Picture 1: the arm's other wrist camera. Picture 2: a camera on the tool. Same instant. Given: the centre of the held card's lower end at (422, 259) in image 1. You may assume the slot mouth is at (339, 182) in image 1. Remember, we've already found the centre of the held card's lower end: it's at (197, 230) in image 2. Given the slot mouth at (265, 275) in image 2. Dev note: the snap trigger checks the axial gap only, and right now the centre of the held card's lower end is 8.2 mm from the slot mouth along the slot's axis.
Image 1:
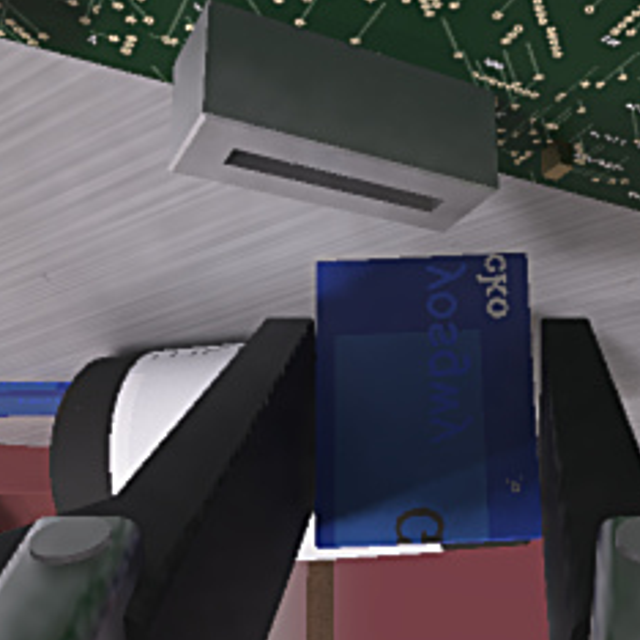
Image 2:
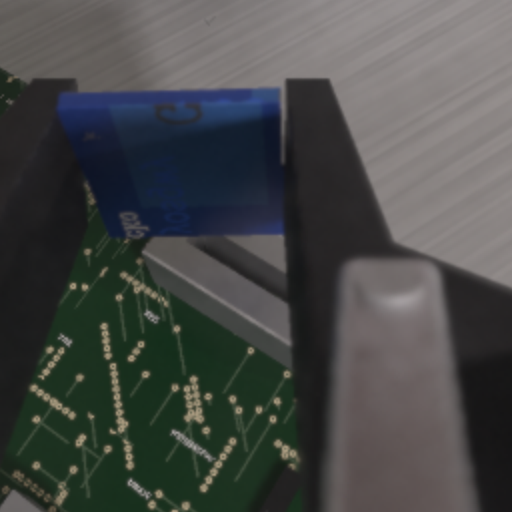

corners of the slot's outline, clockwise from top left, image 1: (233, 148), (445, 200), (430, 212), (222, 163)
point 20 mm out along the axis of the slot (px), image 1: (338, 350)
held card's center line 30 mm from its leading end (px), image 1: (429, 524)
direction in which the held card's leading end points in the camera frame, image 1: [-0.05, -0.97, 0.25]
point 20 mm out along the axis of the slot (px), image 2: (259, 221)
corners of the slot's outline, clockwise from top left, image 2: (199, 221), (350, 312), (336, 334), (185, 241)
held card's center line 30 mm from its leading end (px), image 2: (170, 107)
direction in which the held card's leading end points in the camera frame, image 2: [0.05, 0.56, 0.83]
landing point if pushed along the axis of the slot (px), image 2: (203, 251)
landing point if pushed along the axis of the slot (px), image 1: (420, 194)

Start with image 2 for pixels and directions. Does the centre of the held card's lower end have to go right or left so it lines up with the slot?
right

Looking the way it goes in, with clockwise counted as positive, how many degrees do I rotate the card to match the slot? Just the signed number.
+33

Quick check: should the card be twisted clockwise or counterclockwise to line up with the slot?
clockwise

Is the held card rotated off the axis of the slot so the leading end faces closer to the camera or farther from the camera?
closer

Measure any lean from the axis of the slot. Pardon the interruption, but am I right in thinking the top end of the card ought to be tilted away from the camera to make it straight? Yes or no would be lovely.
No

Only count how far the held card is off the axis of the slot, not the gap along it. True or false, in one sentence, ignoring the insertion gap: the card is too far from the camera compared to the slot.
True, it is too far from the camera.

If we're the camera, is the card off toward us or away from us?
away from us

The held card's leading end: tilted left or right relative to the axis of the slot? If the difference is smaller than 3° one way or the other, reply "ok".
ok
